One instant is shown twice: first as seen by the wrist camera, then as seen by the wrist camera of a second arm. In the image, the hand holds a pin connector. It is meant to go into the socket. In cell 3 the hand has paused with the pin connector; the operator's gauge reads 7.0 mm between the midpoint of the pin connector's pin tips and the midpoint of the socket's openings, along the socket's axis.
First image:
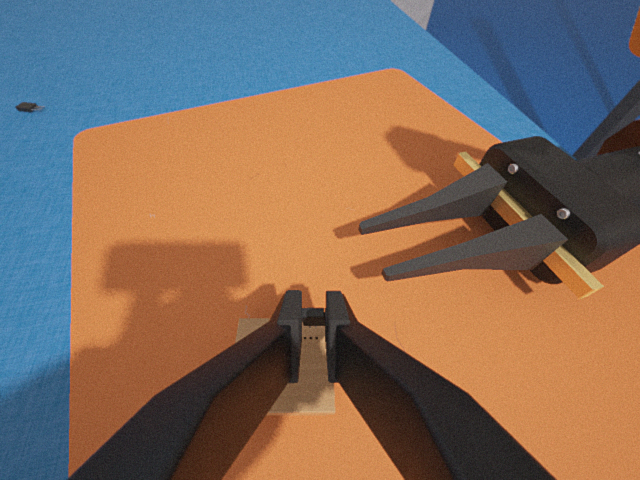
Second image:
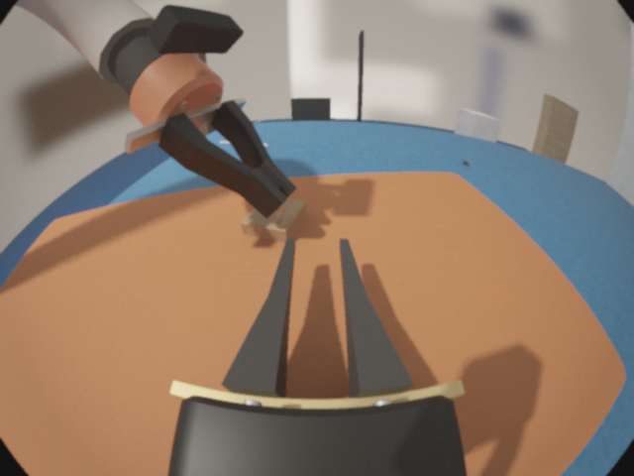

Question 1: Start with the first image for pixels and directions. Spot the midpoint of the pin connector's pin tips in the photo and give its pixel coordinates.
(315, 326)

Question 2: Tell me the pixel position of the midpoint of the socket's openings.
(310, 338)

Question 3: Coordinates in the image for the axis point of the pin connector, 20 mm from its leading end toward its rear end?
(312, 312)

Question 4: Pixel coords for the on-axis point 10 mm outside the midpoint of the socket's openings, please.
(311, 330)

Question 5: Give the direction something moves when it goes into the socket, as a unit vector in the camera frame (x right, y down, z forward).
[-0.03, 0.59, 0.80]

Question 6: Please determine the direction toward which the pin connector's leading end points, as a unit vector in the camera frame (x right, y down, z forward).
[0.05, 0.53, 0.85]

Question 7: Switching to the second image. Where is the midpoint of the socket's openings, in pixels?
(279, 221)

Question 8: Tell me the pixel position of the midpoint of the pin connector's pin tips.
(280, 215)

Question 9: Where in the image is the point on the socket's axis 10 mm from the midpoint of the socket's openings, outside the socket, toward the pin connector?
(277, 209)

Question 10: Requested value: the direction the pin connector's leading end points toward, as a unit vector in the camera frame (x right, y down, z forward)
[0.06, 0.85, 0.52]

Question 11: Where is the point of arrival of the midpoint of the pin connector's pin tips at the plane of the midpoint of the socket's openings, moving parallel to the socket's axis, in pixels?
(281, 223)

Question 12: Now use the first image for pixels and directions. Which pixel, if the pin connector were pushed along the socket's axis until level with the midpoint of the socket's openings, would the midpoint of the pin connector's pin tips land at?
(315, 332)

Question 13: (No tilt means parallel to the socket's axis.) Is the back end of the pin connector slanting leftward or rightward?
It slants leftward.

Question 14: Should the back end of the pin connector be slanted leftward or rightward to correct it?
It should be slanted rightward.

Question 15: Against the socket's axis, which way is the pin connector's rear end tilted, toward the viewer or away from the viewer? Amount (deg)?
Toward, 5°

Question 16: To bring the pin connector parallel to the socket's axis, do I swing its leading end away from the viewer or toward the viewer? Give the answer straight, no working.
Toward

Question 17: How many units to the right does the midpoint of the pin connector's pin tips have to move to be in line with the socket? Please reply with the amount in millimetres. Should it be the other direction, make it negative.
-2

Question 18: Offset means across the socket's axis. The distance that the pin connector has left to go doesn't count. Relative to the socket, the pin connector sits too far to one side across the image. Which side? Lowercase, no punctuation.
right

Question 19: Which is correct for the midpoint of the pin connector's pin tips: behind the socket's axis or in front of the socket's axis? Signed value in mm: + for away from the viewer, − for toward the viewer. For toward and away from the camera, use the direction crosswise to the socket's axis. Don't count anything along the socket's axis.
3

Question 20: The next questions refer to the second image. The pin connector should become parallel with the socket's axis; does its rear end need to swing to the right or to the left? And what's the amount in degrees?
Right, 2°
